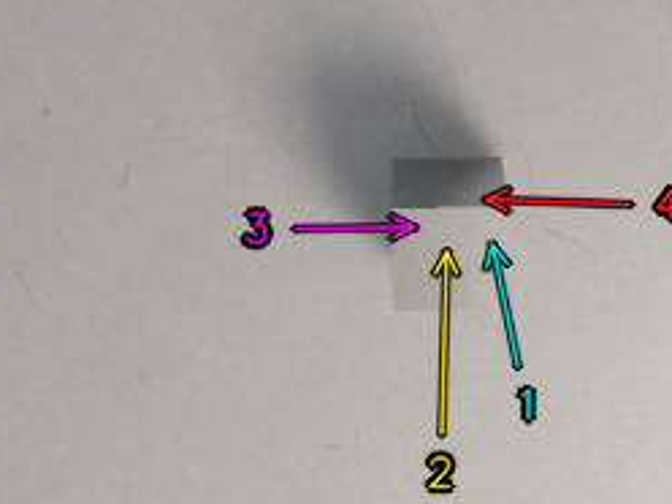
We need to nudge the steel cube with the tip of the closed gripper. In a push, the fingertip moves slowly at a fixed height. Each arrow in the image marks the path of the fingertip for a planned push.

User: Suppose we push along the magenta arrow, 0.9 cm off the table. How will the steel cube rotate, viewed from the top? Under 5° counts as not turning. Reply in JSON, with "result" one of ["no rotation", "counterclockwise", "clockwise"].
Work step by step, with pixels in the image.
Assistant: The push goes from (294, 228) to (413, 227).
In the image, it goes mostly right.
The center of mass is at (447, 234). Projected to the push's height, it's at (446, 226).
The push's line passes through the center of mass.
Pushing right, through the center of mass, slides it with almost no turn.
Answer: {"result": "no rotation"}
